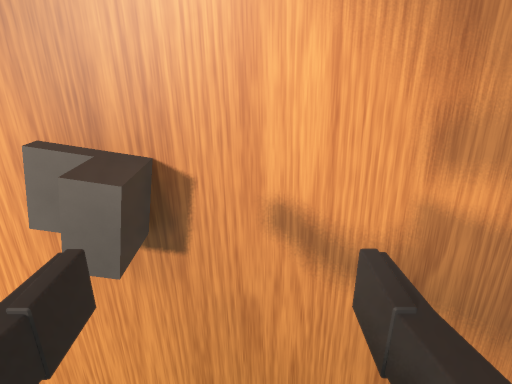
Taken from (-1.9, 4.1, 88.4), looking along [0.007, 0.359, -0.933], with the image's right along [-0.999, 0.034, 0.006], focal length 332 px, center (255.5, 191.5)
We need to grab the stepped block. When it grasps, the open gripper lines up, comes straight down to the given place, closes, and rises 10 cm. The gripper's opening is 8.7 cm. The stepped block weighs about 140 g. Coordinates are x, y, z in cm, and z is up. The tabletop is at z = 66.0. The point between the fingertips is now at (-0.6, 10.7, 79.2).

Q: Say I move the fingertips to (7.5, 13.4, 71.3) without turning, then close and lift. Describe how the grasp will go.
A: It's held firmly, and lifts cleanly.
